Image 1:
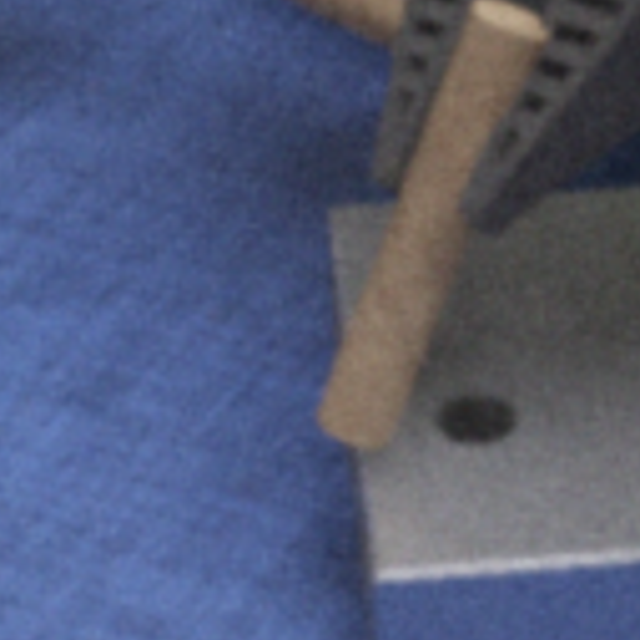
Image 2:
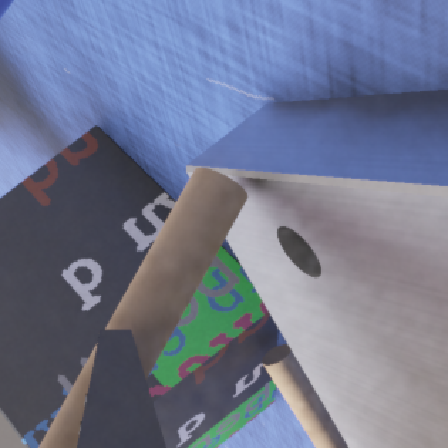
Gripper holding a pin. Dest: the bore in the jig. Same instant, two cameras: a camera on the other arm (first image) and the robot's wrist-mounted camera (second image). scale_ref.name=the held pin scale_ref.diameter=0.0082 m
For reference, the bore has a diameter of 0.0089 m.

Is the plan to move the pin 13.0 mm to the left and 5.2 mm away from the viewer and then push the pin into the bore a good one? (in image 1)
No. That move goes the wrong way. Tilt the pin's back end 21° to the left and 10° toward the viewer, pivoting on its tip. Move the pin 13.0 mm to the right and 5.2 mm away from the viewer. Then push it straight in.
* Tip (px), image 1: (353, 426)
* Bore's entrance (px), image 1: (476, 419)
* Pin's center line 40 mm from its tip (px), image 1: (486, 83)
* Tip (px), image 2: (220, 184)
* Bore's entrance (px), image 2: (298, 252)
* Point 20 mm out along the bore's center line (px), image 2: (186, 340)
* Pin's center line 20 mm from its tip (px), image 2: (149, 312)
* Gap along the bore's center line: 3.3 mm
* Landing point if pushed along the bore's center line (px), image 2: (239, 169)
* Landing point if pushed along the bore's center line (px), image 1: (354, 452)
